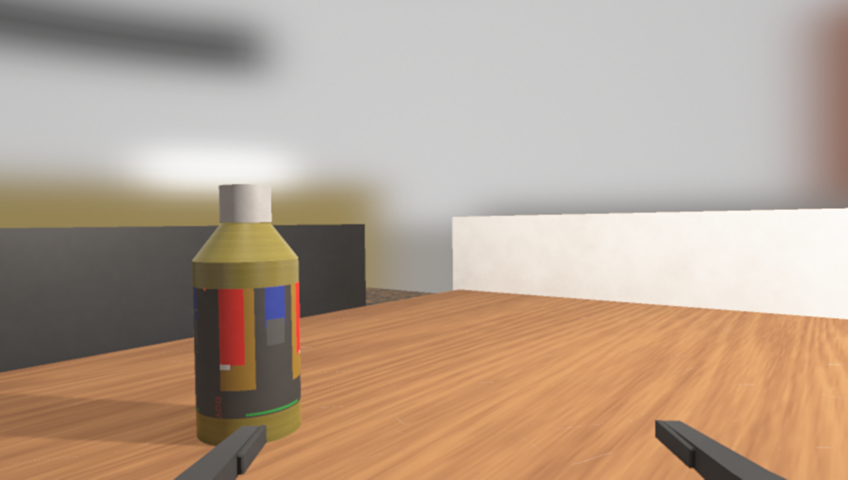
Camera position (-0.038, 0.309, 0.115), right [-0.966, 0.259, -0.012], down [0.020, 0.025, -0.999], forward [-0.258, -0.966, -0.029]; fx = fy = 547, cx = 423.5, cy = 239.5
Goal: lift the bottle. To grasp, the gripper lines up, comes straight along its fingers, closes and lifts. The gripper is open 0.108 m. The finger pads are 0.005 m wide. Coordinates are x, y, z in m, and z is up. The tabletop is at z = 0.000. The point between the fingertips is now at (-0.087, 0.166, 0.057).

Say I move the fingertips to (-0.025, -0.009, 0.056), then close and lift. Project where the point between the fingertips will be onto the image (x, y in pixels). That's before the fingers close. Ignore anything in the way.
(255, 331)

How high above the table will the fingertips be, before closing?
0.056 m

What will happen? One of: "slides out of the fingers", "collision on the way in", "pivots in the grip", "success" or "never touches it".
success

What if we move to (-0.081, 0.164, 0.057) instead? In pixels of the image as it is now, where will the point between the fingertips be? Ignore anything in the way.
(438, 430)

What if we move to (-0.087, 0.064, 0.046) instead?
(389, 376)
